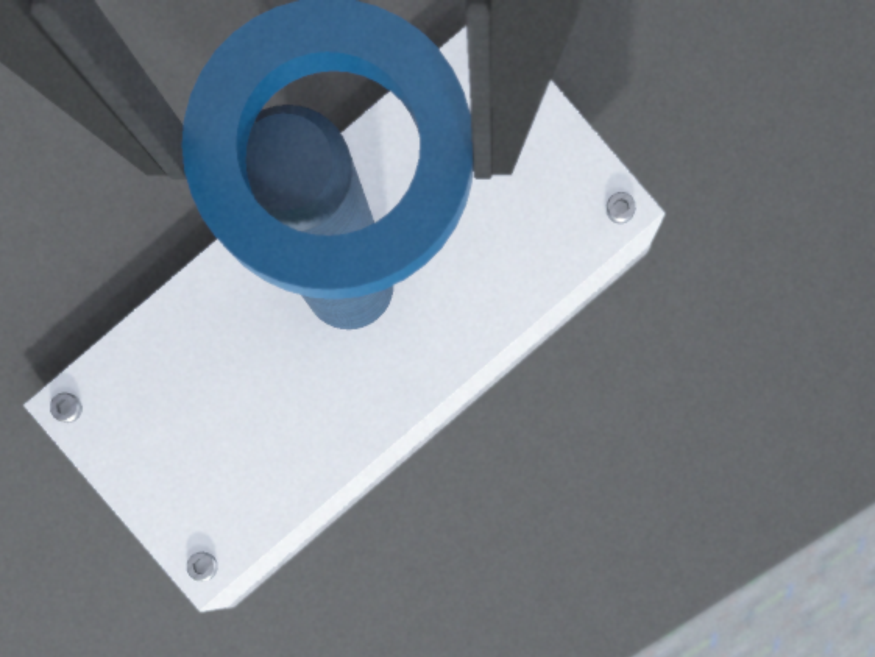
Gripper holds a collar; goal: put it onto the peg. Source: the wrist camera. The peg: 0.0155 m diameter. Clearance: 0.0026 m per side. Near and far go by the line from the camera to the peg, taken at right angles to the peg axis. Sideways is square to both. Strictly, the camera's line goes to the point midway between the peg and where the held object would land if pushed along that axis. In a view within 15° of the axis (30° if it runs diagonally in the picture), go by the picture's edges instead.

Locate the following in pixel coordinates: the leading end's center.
[334, 159]
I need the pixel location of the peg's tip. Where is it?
[284, 161]
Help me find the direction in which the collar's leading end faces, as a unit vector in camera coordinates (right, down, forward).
[0.00, 0.00, 1.00]
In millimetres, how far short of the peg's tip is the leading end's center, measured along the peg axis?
1 mm
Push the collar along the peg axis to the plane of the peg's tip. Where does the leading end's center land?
[336, 164]
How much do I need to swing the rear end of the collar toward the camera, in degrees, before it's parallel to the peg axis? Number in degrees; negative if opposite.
0
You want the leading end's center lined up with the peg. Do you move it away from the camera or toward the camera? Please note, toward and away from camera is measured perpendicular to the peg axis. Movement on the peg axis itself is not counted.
away
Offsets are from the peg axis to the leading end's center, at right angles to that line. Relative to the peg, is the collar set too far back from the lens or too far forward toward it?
Too far forward toward the lens, 3 mm.
